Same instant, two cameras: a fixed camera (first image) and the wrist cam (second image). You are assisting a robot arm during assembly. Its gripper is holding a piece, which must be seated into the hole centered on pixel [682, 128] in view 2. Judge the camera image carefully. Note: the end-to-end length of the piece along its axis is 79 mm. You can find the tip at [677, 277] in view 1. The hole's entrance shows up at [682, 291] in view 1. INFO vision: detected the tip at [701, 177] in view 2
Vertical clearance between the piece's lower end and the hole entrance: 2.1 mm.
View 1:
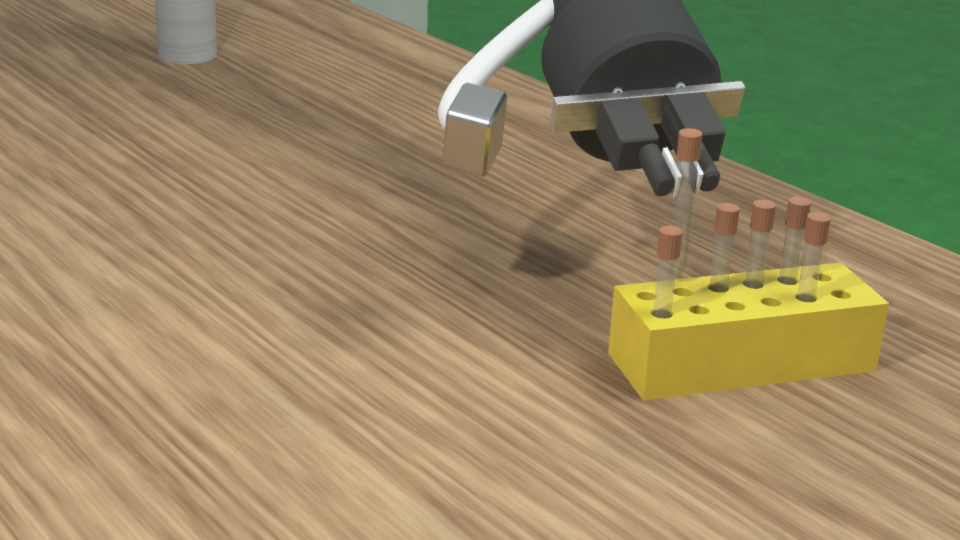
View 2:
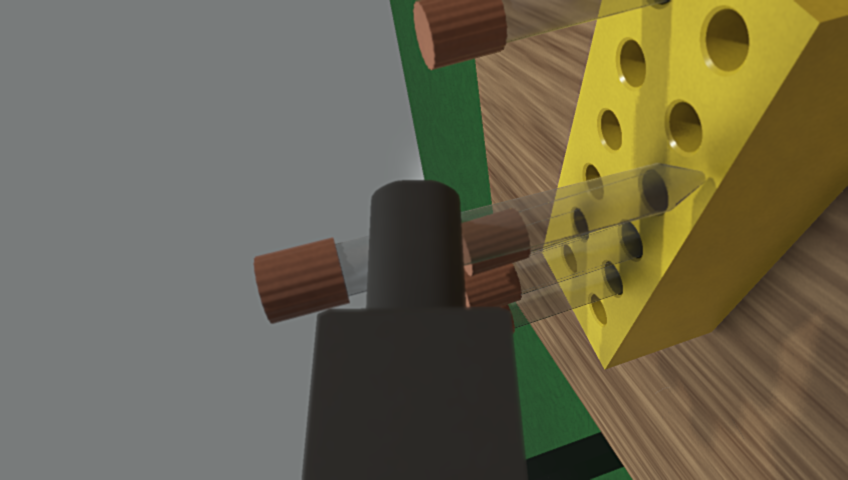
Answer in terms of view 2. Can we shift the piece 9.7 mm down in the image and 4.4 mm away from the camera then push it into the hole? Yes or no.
No. That move goes the wrong way. Tilt the piece's back end 2.6° down in the image, pivoting on its tip. Shift the piece 9.7 mm up in the image and 4.4 mm away from the camera. Then push it straight in.
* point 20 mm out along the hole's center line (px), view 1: [686, 255]
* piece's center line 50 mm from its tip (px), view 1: [685, 188]
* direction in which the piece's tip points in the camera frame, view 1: [-0.01, 0.88, 0.48]
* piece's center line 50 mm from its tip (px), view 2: [436, 245]
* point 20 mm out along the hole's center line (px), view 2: [585, 156]
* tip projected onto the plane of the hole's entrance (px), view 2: [711, 174]
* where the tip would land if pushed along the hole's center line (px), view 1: [677, 281]
